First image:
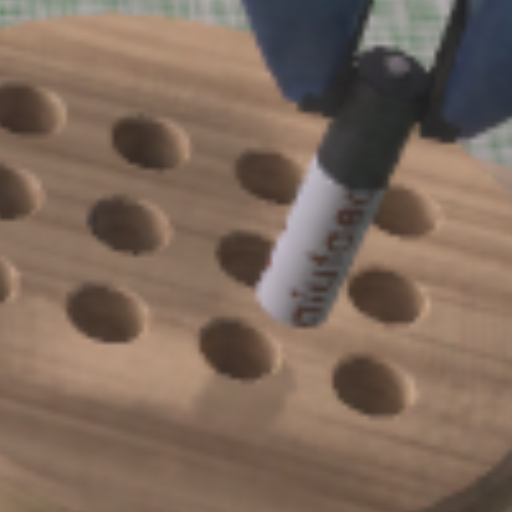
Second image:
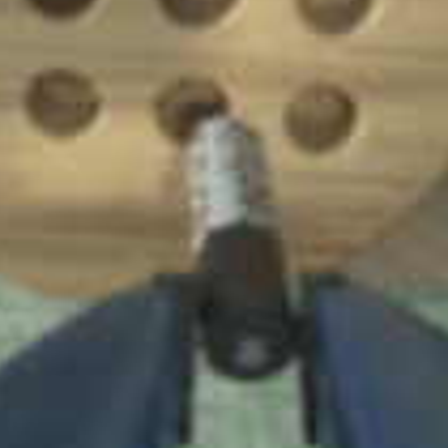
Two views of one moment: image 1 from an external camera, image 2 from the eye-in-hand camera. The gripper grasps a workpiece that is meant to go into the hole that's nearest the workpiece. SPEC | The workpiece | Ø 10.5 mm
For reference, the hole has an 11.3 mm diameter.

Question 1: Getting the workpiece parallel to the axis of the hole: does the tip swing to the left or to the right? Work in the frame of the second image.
Right

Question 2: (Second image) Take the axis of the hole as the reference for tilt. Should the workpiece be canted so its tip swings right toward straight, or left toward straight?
Right
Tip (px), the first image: (292, 302)
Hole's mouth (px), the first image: (239, 348)
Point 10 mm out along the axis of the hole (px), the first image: (255, 298)
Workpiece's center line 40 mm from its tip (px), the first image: (385, 94)
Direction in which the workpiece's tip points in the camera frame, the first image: [-0.20, 0.74, 0.65]
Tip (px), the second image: (226, 149)
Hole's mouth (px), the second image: (193, 113)
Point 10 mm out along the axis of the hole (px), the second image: (190, 146)
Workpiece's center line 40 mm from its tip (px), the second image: (248, 325)
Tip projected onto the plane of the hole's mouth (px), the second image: (228, 114)
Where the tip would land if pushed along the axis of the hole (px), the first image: (274, 357)

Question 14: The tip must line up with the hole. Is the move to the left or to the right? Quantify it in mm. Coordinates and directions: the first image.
Left, 5.0 mm

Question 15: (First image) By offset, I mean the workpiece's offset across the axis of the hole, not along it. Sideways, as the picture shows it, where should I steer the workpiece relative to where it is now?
Further left
